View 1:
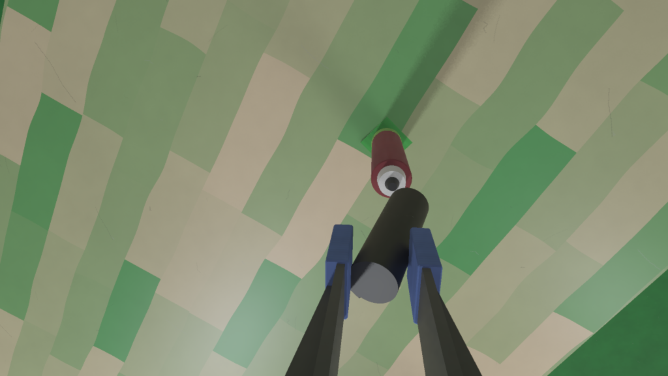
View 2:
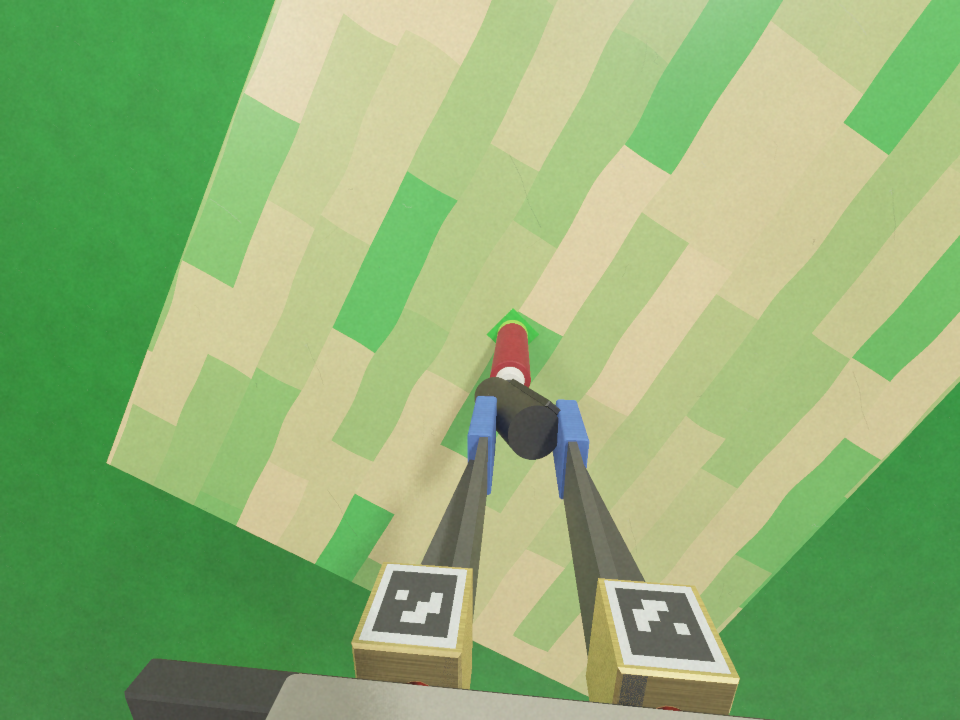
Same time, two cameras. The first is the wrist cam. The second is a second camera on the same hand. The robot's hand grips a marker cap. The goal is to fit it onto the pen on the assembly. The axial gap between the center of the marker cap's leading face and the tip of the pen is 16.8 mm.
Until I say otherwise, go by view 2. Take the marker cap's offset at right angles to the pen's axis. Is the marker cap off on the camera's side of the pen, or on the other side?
the camera's side

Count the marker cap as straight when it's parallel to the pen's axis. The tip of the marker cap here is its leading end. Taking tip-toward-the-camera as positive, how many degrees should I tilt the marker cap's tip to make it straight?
12 degrees

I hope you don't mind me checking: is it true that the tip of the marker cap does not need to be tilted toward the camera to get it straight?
No

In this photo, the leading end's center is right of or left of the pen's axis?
Left

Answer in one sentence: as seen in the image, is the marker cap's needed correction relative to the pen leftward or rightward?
Its needed correction is rightward.
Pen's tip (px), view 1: (392, 187)
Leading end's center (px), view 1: (408, 205)
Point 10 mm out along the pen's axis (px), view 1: (393, 193)
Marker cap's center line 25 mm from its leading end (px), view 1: (395, 233)
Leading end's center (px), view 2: (494, 396)
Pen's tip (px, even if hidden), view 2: (509, 390)
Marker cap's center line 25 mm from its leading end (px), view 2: (508, 409)
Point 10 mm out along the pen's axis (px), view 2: (509, 398)
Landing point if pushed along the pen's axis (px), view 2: (495, 383)
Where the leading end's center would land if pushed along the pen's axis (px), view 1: (406, 193)

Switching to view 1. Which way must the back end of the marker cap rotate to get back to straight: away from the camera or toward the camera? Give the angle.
Toward the camera, 7°

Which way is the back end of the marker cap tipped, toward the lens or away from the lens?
Away from the lens
